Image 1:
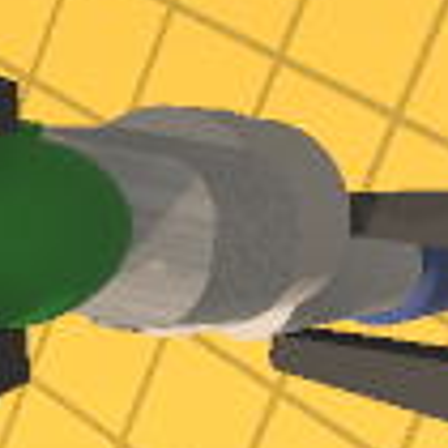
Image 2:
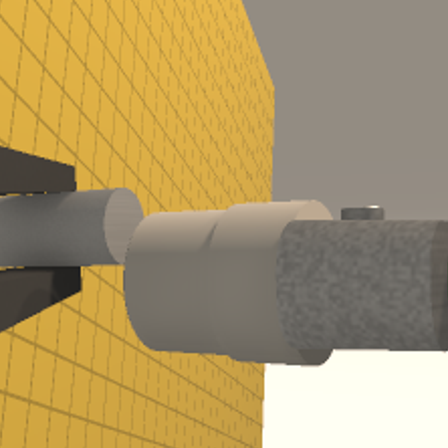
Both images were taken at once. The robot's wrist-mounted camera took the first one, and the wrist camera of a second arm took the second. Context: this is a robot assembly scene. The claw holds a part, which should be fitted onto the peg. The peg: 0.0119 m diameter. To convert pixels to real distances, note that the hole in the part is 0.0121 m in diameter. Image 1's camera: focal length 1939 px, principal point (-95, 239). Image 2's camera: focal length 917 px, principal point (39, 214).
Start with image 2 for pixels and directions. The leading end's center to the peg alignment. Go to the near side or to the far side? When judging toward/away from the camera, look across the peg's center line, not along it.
Far side

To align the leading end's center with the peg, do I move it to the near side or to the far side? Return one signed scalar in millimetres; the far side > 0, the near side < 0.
+3

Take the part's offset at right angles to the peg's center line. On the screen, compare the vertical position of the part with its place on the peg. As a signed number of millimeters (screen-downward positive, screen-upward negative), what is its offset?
+8 mm

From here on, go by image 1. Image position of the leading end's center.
(257, 215)

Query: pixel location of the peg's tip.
(245, 285)

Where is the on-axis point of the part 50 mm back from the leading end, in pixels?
(24, 229)

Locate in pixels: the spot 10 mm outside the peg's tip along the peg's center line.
(207, 291)

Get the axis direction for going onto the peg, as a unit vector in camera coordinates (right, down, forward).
[0.53, -0.04, 0.85]

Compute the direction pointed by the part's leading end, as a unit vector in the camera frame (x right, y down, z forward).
[0.53, -0.03, 0.85]

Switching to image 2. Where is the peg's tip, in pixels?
(125, 226)

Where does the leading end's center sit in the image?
(158, 281)

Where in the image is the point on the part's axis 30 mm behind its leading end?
(368, 283)

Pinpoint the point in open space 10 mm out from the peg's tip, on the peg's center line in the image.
(183, 223)

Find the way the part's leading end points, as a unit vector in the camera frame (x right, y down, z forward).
[-0.80, 0.04, 0.60]

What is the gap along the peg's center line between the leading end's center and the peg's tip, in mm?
7 mm

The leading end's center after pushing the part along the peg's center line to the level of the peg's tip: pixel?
(116, 281)

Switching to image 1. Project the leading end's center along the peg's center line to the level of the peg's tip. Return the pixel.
(283, 213)

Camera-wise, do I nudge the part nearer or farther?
farther

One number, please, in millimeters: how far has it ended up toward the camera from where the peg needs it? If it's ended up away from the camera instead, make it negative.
+5 mm

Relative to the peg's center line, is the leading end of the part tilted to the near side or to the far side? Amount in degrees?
0°
